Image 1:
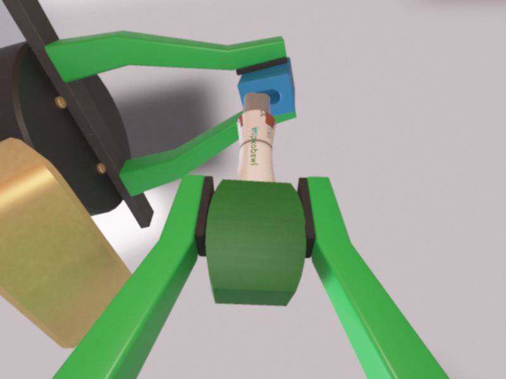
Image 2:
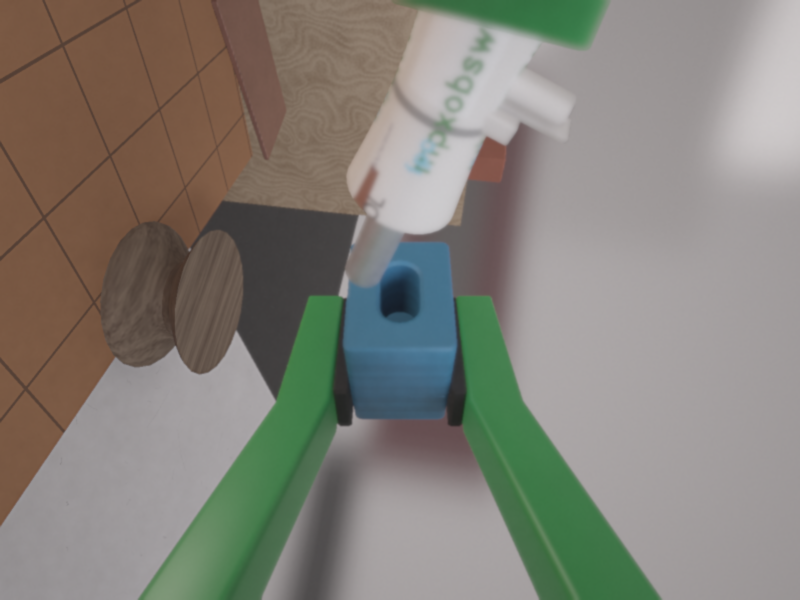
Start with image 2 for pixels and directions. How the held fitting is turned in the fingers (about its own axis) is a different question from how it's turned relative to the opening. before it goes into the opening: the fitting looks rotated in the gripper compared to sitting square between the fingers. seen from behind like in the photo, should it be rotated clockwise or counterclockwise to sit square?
counterclockwise
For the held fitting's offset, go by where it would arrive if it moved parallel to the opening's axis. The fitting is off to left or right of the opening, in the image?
Left
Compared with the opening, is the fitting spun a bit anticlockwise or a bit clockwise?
clockwise
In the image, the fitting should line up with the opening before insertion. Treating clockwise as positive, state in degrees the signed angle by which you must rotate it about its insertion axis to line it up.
-18.3°
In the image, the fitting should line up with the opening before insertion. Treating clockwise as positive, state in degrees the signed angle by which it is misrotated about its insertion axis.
+18.3°
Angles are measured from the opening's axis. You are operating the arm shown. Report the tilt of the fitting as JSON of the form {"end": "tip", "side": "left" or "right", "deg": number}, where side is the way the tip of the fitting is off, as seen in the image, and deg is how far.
{"end": "tip", "side": "left", "deg": 19.8}
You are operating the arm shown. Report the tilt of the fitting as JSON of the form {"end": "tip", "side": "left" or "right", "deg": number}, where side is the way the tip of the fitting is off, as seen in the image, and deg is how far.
{"end": "tip", "side": "left", "deg": 19.8}
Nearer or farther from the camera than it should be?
nearer
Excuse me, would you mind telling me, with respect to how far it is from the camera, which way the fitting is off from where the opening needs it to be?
Too near the camera
